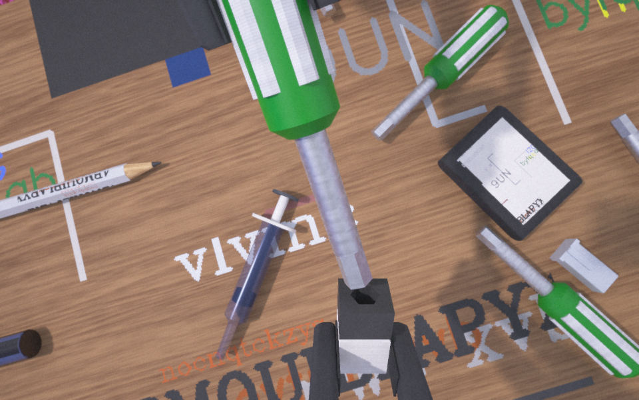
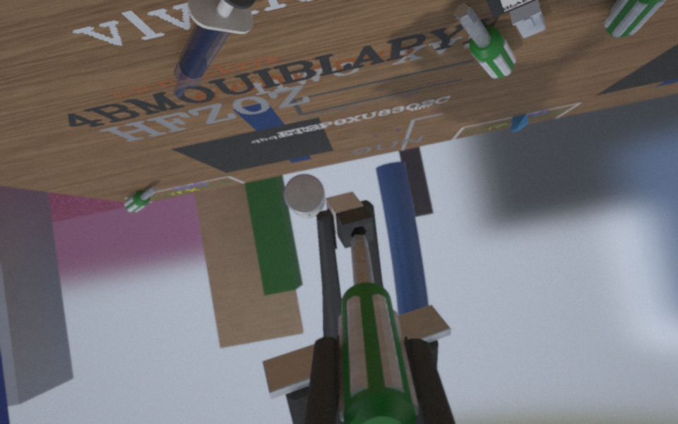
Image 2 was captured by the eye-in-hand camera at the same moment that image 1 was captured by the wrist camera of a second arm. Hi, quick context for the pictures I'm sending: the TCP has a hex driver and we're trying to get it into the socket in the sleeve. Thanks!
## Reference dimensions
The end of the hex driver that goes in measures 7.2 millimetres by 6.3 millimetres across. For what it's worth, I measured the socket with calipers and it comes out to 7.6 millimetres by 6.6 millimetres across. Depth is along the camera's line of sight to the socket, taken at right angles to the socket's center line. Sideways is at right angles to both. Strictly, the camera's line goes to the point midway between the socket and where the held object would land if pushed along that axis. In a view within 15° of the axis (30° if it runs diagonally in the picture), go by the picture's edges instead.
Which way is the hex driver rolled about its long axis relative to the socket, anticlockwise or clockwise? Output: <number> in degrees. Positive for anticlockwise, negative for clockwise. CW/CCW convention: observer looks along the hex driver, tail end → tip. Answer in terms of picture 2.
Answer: -8

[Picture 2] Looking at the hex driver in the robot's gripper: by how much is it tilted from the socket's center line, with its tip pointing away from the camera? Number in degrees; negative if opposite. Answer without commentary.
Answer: 17
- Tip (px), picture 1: (359, 282)
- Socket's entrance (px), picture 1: (365, 294)
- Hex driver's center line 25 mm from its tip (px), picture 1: (329, 193)
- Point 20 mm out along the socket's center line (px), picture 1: (370, 232)
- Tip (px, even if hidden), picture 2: (358, 241)
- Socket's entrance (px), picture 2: (358, 233)
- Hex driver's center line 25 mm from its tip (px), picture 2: (362, 273)
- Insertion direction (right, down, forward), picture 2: [-0.33, -0.50, 0.80]
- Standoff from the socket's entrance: 4.7 mm
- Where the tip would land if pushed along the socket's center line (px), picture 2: (354, 234)
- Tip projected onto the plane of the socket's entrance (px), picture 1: (358, 295)

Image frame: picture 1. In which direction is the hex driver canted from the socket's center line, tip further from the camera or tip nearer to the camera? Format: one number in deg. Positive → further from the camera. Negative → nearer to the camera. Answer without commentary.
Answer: -8

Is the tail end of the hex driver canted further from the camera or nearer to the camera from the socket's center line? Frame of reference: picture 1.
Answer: Further
